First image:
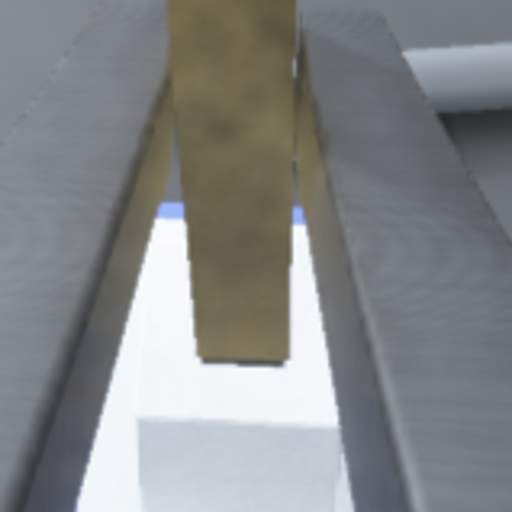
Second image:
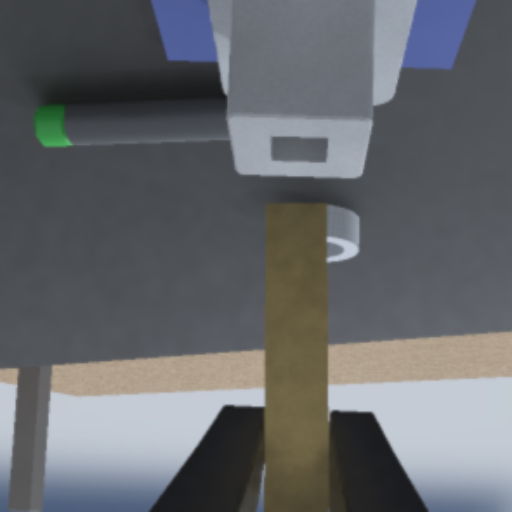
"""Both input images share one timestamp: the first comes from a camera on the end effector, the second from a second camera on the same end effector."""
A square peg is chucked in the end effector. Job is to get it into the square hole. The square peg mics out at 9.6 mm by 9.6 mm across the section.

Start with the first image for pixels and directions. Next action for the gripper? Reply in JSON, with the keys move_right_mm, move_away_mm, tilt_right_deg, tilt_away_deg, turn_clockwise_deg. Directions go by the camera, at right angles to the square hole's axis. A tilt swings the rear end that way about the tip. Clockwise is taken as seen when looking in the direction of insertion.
{"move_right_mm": 0.0, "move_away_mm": 7.4, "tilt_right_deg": 2, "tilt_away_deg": 2, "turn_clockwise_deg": 0}

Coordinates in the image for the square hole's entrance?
[244, 327]

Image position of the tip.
[244, 317]

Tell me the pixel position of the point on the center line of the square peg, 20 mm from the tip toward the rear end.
[241, 209]

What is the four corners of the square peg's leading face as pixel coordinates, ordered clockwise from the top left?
[200, 275], [292, 277], [290, 360], [195, 357]

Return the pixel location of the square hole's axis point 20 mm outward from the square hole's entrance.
[248, 226]

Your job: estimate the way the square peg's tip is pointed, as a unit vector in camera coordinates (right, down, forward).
[0.03, 0.65, 0.76]

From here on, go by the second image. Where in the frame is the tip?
[296, 214]

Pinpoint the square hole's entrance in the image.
[299, 149]

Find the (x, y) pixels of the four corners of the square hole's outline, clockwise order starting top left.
[269, 136], [328, 137], [326, 162], [271, 160]

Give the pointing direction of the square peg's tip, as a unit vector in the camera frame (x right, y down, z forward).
[0.00, -0.99, 0.15]

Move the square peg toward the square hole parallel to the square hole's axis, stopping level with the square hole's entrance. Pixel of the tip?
[299, 130]

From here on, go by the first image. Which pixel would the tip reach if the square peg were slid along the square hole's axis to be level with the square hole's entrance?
[241, 386]
